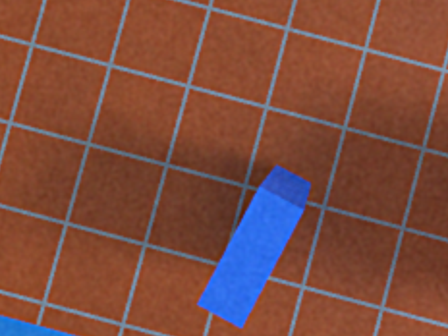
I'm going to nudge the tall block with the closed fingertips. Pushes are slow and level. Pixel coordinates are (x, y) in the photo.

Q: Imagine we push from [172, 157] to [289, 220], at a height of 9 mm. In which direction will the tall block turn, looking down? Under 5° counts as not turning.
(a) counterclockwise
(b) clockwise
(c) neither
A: b
